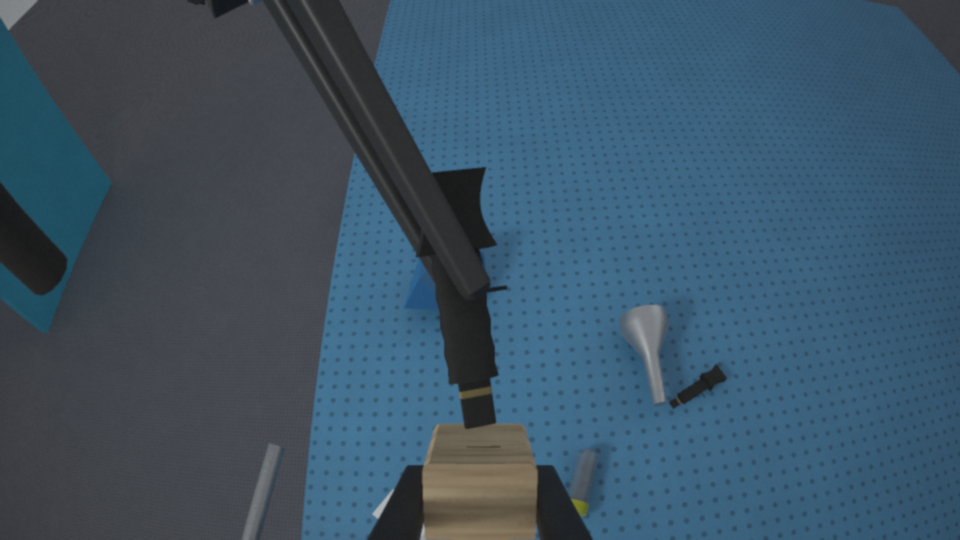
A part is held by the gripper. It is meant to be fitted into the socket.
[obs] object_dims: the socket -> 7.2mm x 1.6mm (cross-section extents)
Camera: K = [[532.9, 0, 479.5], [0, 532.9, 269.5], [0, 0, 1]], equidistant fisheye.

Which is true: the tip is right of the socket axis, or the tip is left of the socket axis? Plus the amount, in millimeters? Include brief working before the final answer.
Tip at [480, 425], socket at [483, 446]
Gap along the axis ≈ 5.3 mm
Pushed straight in, it lands at [480, 450]
Its miss has a component of 2.7 px left
Scale that way ≈ 4.93 px/mm
Offset = 2.7 / 4.93 = 0.5 mm
So: left, 0.5 mm

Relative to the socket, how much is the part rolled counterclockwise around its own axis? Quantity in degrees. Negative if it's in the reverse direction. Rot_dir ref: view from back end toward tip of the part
12

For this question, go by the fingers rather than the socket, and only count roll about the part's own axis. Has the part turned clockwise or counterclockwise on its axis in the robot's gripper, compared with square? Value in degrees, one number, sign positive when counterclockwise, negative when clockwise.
-8

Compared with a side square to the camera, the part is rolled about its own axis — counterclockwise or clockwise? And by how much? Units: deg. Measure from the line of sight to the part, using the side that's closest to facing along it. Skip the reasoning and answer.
counterclockwise, 10°

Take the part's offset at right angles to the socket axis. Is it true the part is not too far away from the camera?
Yes

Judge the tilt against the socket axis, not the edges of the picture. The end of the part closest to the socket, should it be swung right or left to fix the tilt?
It should be swung left.

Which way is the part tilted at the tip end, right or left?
Right

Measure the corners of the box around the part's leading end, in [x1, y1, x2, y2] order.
[464, 422, 496, 429]

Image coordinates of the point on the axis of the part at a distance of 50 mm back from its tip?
[444, 175]

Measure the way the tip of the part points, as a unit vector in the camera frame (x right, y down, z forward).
[0.14, 0.99, 0.00]
